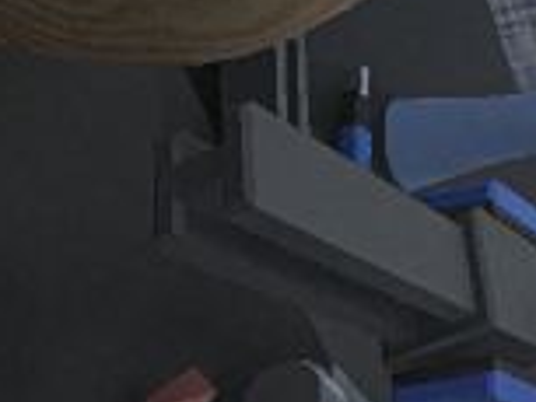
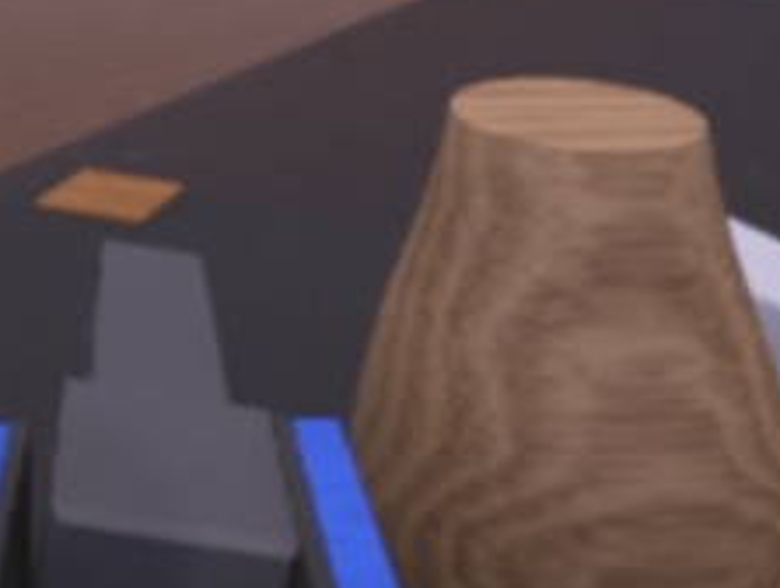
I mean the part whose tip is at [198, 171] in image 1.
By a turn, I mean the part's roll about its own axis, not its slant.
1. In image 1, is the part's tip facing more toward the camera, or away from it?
toward
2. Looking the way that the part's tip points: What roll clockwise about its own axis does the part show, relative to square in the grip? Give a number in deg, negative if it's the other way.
+10
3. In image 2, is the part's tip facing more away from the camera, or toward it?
away
